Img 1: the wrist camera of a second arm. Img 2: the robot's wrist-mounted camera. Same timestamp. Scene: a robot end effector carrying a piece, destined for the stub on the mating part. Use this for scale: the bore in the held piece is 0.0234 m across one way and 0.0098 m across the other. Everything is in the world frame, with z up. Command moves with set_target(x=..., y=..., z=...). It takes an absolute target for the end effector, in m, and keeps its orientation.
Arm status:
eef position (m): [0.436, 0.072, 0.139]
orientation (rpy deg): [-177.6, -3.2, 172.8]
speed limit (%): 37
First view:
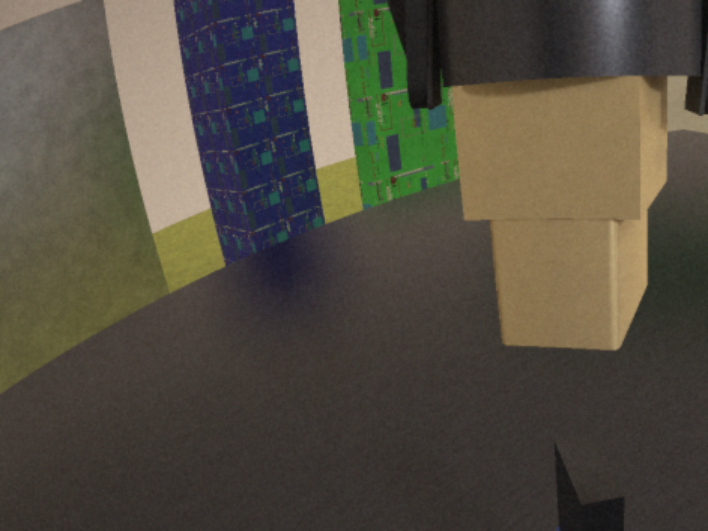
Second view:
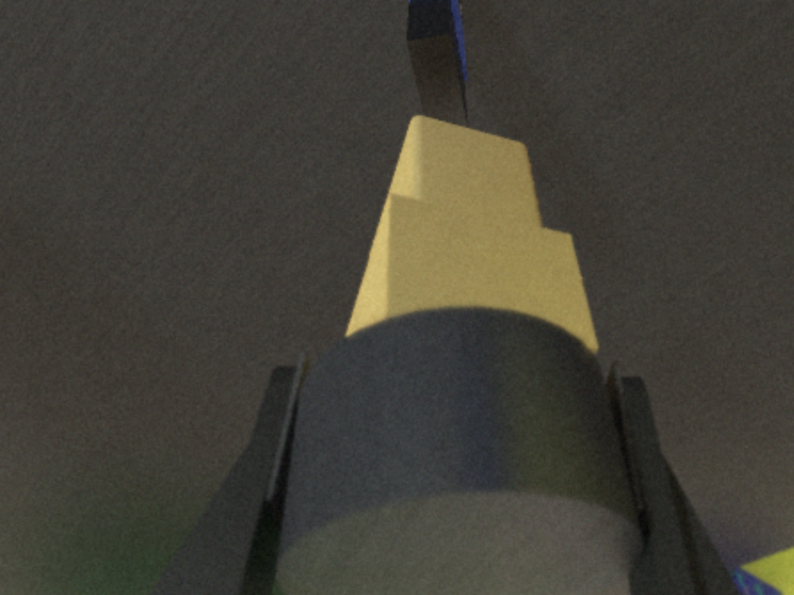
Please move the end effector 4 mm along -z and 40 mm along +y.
set_target(x=0.436, y=0.112, z=0.135)
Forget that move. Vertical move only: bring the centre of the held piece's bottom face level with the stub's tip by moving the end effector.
set_target(x=0.436, y=0.072, z=0.106)
